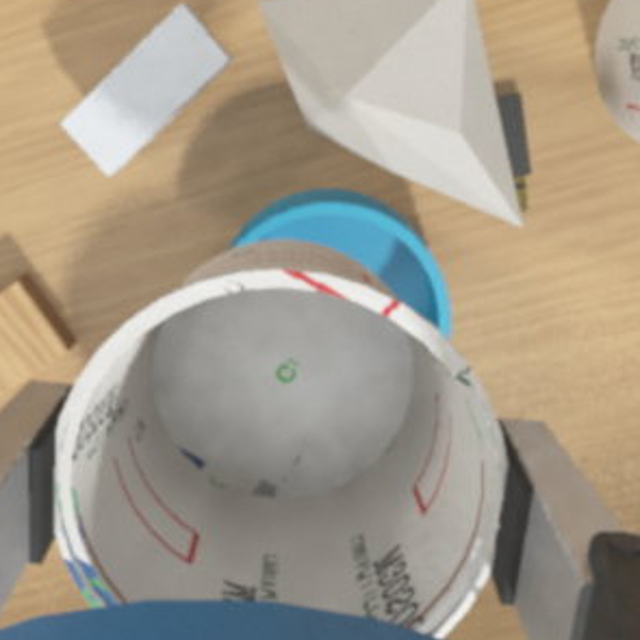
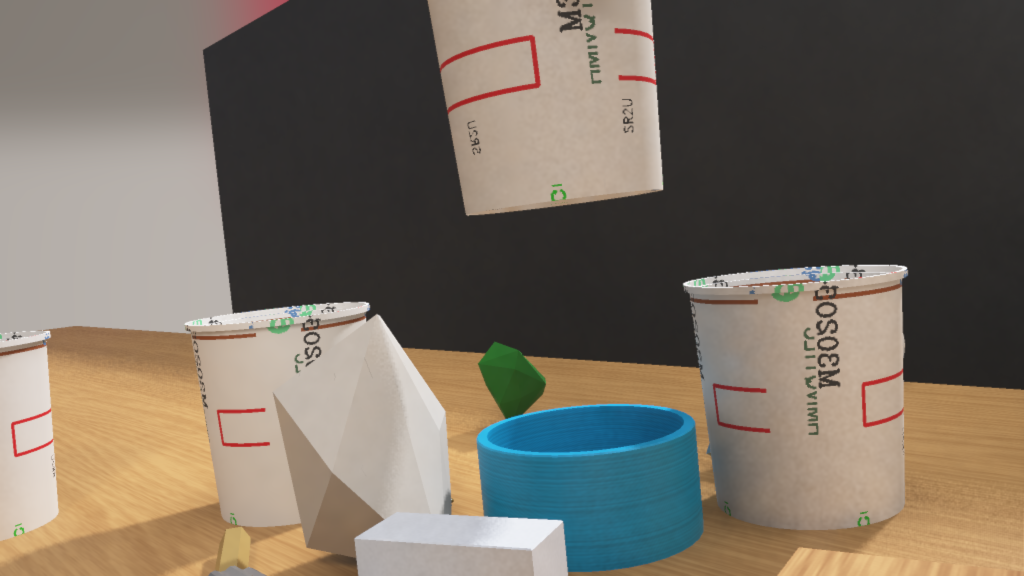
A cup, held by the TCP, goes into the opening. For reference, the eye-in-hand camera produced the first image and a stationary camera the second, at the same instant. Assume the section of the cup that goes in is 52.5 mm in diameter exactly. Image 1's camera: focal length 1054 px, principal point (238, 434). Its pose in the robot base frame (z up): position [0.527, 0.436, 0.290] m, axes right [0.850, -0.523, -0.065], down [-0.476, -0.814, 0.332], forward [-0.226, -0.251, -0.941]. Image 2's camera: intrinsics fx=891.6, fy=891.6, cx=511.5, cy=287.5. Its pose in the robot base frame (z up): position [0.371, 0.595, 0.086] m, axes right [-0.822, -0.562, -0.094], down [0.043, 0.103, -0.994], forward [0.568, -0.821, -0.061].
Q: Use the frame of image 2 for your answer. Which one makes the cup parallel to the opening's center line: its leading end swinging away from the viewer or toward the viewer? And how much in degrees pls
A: 0 deg
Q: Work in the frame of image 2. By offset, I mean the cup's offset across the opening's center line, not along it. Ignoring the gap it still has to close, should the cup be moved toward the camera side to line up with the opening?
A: No
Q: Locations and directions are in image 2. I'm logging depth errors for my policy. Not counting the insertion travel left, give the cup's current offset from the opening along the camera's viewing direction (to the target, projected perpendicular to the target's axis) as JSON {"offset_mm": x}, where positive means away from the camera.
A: {"offset_mm": -11.2}
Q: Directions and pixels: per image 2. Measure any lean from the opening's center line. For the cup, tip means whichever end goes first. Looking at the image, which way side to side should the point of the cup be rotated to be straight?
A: Left
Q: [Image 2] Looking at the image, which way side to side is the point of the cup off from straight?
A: Right
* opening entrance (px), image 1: (327, 325)
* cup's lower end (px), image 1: (282, 375)
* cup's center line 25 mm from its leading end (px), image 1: (280, 411)
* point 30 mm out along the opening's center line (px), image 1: (329, 357)
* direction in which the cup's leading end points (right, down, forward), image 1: [0.05, -0.30, 0.95]
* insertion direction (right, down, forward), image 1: [0.06, -0.33, 0.94]
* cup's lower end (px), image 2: (564, 202)
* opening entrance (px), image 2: (584, 426)
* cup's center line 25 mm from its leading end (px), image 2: (552, 108)
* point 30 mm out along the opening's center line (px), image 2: (575, 321)
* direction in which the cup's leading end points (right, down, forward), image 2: [0.13, 0.99, 0.06]
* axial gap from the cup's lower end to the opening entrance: 63.1 mm
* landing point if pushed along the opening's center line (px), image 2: (585, 436)
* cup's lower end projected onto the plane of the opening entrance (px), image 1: (288, 304)
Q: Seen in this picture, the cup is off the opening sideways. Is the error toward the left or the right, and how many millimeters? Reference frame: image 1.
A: Toward the left, 9.9 mm
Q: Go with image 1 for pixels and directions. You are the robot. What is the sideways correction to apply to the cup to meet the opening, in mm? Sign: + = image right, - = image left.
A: +9.9 mm
